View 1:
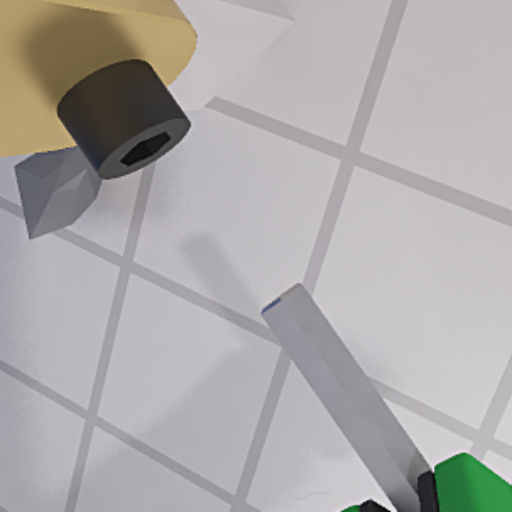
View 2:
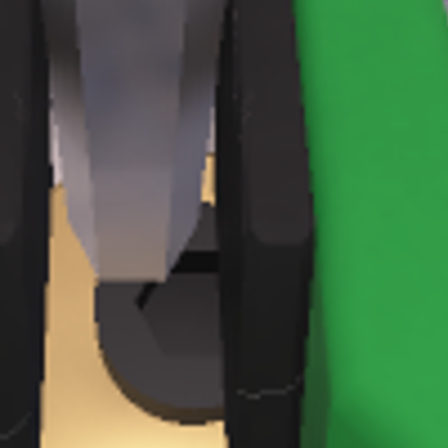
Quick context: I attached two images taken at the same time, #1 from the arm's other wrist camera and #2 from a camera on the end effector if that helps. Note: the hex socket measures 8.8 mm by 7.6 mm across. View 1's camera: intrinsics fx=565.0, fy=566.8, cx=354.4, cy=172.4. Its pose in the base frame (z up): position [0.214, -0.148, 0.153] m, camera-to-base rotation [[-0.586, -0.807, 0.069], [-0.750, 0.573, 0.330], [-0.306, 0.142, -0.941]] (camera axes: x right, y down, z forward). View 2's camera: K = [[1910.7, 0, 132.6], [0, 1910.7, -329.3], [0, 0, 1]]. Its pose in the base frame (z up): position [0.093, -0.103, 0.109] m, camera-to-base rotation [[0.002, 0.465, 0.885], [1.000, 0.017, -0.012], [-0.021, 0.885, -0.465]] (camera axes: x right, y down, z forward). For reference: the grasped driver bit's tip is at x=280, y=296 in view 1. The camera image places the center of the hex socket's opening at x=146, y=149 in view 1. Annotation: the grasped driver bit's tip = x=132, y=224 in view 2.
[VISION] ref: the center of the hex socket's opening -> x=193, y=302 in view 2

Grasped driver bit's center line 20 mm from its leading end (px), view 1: x=364, y=416
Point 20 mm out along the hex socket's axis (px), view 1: x=224, y=262
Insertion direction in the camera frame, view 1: [-0.59, -0.81, 0.07]
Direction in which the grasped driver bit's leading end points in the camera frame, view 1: [-0.58, -0.81, 0.07]
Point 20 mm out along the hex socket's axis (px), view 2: x=201, y=249
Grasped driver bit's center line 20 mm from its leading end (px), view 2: x=132, y=142
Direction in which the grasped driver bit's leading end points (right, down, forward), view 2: [0.00, 0.47, 0.88]
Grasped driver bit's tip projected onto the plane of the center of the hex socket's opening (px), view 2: x=133, y=304
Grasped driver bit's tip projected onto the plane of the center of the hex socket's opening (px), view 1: x=164, y=131
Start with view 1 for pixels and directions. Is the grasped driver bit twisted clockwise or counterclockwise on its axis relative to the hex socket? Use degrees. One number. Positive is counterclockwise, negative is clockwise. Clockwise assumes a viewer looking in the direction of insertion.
0
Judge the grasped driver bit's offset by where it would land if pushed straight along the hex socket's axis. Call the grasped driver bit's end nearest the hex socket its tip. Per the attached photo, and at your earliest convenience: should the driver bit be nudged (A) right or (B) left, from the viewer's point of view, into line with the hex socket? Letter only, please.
B
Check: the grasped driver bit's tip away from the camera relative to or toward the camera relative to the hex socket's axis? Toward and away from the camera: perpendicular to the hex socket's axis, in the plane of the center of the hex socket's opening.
Toward
